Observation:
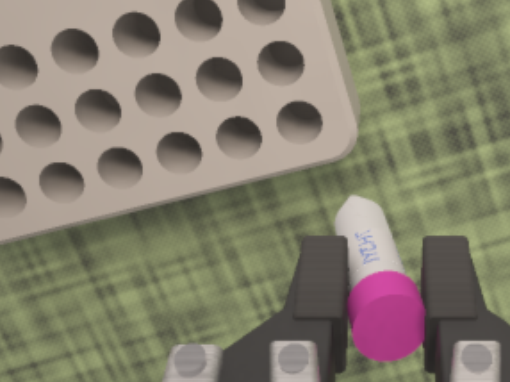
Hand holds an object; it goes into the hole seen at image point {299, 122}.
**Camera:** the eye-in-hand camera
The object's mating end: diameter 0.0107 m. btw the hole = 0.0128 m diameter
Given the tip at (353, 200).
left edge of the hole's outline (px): (276, 118)
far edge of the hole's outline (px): (295, 143)
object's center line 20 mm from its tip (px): (367, 248)
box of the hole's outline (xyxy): [276, 100, 322, 144]
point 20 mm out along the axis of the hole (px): (289, 151)
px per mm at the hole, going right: 3.6
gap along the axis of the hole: 39 mm
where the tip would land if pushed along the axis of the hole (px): (359, 136)
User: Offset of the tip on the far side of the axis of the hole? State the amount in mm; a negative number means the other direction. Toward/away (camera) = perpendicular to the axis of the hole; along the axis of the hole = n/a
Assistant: 0
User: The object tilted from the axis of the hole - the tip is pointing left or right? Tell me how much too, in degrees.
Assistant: left, 10.5 deg
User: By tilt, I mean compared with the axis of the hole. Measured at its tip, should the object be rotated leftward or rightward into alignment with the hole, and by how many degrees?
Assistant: Rightward, 10.5°
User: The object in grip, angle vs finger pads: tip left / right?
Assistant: left
